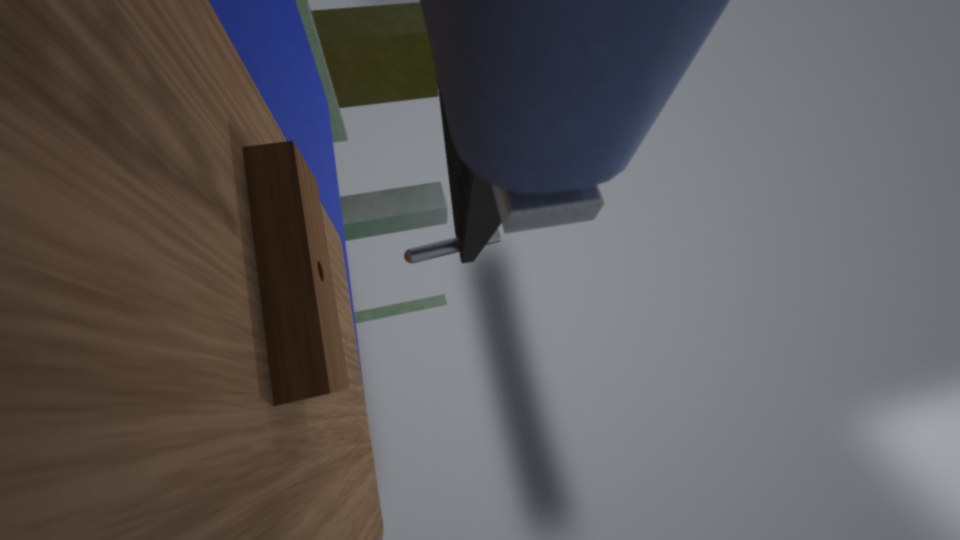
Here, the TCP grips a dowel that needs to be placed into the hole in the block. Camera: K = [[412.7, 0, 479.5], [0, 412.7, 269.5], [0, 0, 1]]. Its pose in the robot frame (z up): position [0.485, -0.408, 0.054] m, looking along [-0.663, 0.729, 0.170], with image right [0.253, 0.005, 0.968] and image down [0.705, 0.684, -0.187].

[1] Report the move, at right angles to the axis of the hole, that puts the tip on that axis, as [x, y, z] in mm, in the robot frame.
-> [-0.9, -0.2, 0.0]
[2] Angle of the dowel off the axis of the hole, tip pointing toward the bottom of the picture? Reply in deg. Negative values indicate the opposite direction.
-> 4
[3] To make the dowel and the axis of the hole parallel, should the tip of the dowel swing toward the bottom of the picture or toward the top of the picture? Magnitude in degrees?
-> up, 4°
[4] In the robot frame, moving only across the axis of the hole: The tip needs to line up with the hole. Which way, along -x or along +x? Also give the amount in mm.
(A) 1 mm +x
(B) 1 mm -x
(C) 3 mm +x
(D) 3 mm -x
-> B
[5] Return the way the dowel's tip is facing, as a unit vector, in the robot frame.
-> [0.09, 0.00, -1.00]
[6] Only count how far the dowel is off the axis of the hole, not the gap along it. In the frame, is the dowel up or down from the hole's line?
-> It's down from the line in the frame.
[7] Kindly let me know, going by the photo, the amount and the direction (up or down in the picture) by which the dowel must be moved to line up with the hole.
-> Up, 1 mm
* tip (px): (404, 257)
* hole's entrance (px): (320, 271)
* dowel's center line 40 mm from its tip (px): (491, 236)
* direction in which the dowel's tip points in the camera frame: [-0.94, 0.25, -0.23]
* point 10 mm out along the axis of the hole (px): (345, 266)
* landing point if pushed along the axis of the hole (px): (320, 273)
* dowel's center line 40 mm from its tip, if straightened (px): (494, 241)
